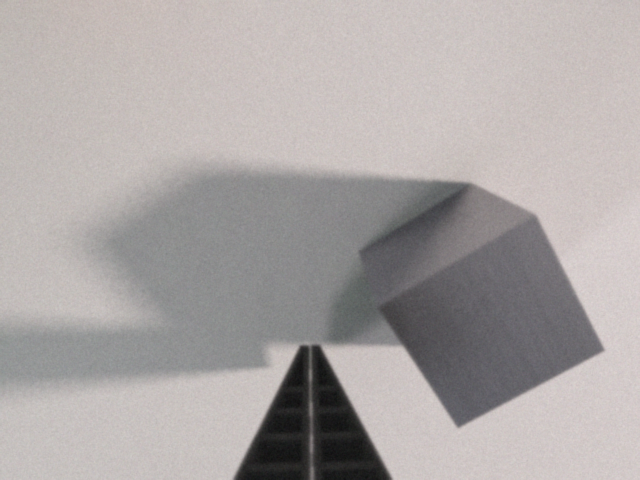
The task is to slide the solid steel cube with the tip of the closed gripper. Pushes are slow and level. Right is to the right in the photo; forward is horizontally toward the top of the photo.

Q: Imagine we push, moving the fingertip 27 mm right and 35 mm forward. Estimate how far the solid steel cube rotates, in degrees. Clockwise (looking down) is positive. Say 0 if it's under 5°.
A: 31

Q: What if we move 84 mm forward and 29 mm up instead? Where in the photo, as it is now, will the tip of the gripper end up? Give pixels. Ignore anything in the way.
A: (308, 45)
